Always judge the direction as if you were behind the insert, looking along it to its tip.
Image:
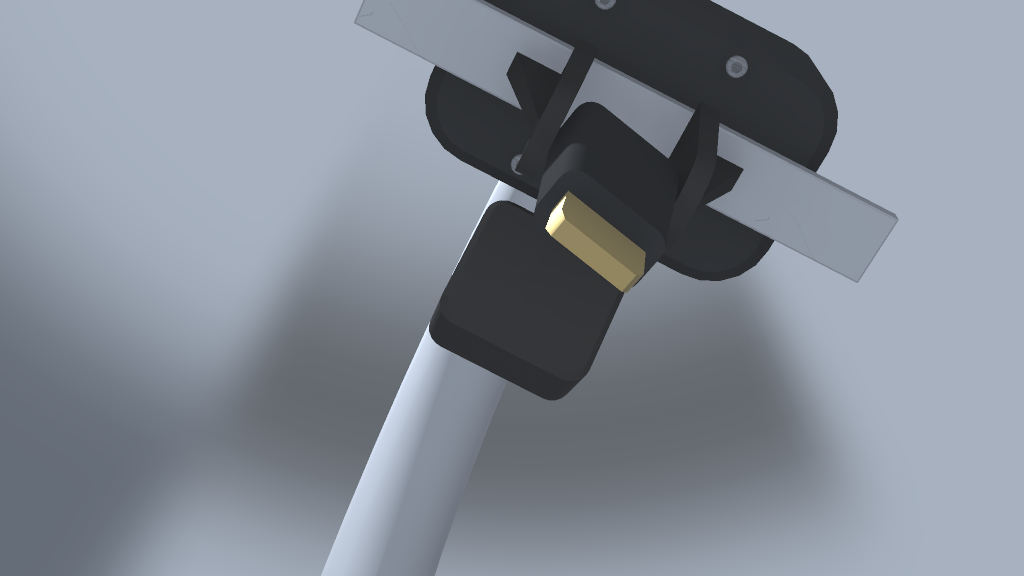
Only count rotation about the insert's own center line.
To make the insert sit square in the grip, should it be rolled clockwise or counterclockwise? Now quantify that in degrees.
Clockwise, 12°
